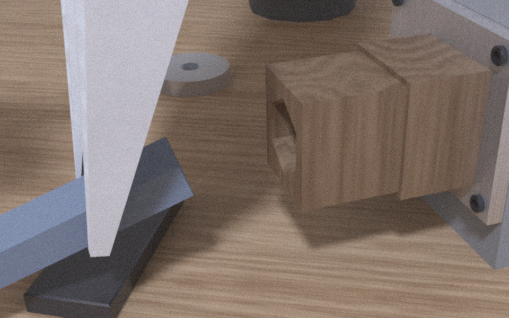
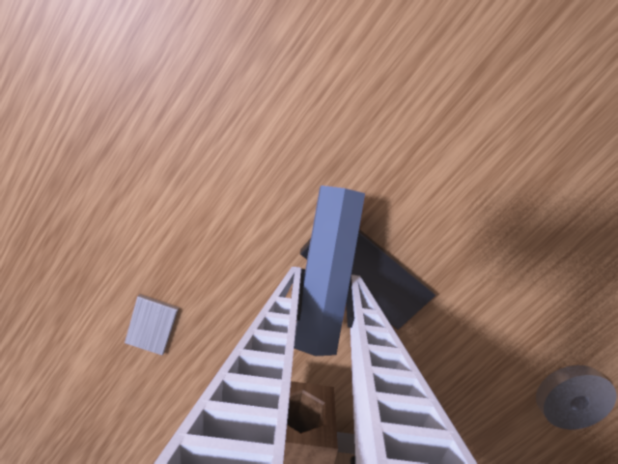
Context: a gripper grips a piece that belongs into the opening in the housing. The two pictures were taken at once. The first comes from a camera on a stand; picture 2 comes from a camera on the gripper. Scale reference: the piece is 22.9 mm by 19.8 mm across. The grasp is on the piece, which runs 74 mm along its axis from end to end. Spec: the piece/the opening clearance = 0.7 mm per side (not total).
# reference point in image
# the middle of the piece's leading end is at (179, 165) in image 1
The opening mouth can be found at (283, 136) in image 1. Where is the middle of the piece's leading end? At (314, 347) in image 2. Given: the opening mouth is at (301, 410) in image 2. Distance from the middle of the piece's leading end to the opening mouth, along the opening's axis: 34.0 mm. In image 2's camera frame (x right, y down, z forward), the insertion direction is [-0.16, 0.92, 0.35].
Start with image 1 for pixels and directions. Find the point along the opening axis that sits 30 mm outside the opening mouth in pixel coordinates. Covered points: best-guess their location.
(191, 151)

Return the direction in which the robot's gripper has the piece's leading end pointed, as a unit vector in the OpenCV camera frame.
[0.90, -0.43, 0.07]

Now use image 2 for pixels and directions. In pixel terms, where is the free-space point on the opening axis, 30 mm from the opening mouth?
(311, 360)

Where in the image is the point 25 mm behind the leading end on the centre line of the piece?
(323, 294)

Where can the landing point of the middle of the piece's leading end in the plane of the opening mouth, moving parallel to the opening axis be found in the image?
(303, 403)

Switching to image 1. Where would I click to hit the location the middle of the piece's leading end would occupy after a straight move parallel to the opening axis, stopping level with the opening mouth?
(282, 147)

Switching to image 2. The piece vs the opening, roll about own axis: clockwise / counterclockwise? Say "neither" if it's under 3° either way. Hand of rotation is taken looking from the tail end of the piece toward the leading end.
neither

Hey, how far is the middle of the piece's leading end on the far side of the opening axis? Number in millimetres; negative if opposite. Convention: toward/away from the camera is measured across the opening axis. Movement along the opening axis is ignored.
4.4

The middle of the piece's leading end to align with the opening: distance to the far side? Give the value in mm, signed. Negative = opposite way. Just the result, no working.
-4.4

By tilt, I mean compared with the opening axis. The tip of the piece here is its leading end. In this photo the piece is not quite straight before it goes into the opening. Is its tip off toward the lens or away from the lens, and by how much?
Toward the lens, 19°

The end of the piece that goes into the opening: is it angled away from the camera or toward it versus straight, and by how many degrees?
Toward the camera, 19°
